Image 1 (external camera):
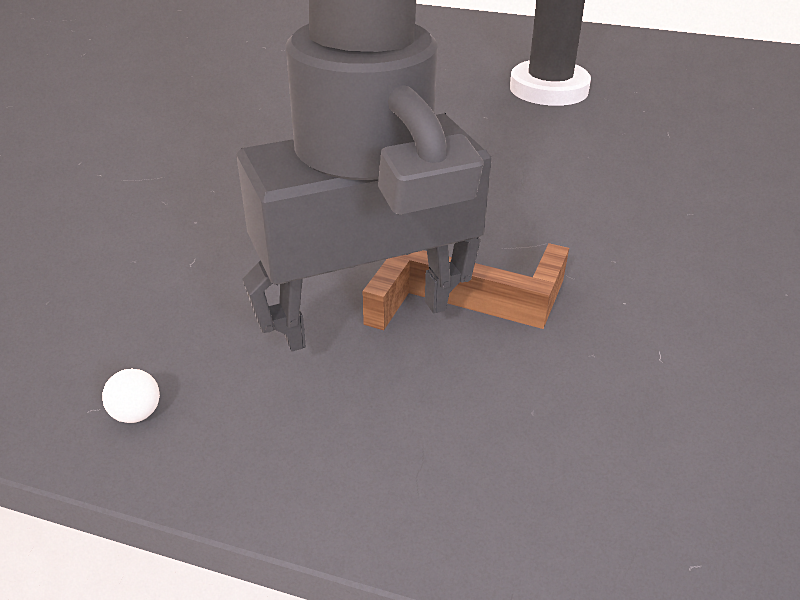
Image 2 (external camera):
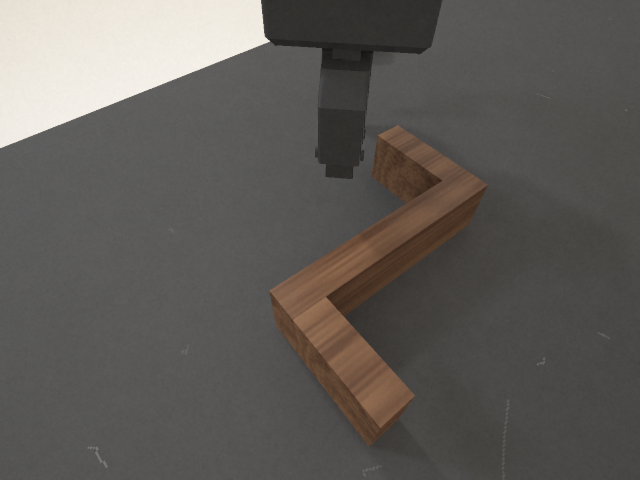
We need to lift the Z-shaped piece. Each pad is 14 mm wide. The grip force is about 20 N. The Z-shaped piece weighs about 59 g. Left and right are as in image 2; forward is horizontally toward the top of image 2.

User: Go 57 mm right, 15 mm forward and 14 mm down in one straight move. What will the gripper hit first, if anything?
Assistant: The Z-shaped piece
